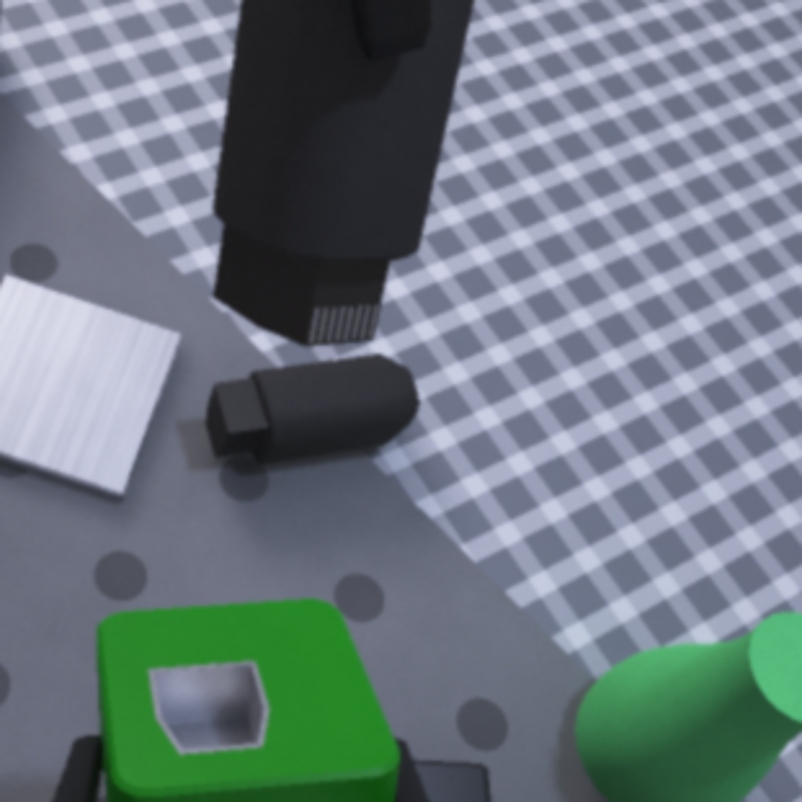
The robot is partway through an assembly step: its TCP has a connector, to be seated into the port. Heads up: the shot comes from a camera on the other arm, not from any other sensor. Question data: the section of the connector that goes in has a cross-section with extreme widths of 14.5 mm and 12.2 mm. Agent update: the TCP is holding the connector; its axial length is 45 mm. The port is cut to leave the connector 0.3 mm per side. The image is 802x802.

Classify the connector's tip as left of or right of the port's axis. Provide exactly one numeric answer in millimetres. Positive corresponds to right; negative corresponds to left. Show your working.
Tip at (298, 319), port at (211, 706)
Gap along the axis ≈ 52.0 mm
Pushed straight in, it lands at (274, 710)
Its miss has a component of 63.2 px right
Scale that way ≈ 7.98 px/mm
Offset = 63.2 / 7.98 = 7.9 mm
So: 7.9
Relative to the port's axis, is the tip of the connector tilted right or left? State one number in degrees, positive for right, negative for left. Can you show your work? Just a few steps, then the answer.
Tip at (298, 319)
20 mm back along its center line: (334, 121)
If it were straight, that would be at (310, 121)
The difference has a component of 23.9 px right
At about 10.52 px/mm, that's 23.9 / 10.52 = 2.3 mm
Its back end leans asin(2.3 / 20) = 7° that way, so its tip points left
So: -7
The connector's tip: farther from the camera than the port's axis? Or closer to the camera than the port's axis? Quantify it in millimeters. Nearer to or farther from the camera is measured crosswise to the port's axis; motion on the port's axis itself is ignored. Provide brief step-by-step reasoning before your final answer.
Tip at (298, 319), port at (211, 706)
Gap along the axis ≈ 52.0 mm
Pushed straight in, it lands at (274, 710)
Its miss has a component of 1.4 px closer to the camera
Scale that way ≈ 5.22 px/mm
Offset = 1.4 / 5.22 = 0.3 mm
So: 0.3 mm closer
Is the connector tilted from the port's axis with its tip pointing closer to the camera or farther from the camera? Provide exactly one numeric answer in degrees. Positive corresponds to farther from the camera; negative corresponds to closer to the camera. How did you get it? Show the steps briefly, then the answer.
If it were straight, the connector would be seen about 69° from end-on
It's seen about 72° from end-on
Its back end leans 72 - 69 = 3° farther from the camera, so its tip points closer to the camera
So: -3
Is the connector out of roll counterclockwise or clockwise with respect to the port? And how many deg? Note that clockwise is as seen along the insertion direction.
22° counterclockwise
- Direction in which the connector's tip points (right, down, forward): [-0.14, 0.88, 0.45]
